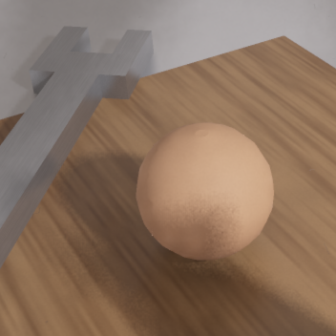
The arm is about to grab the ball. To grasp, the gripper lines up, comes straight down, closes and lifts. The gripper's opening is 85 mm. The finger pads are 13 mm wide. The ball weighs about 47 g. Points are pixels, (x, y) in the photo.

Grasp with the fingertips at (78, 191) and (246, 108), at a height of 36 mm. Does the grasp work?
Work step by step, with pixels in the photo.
Way in: clear.
The fingers overlap it by 12 mm from their tips.
They meet a corner or a slope.
That's too steep for friction to hold.
Answer: No
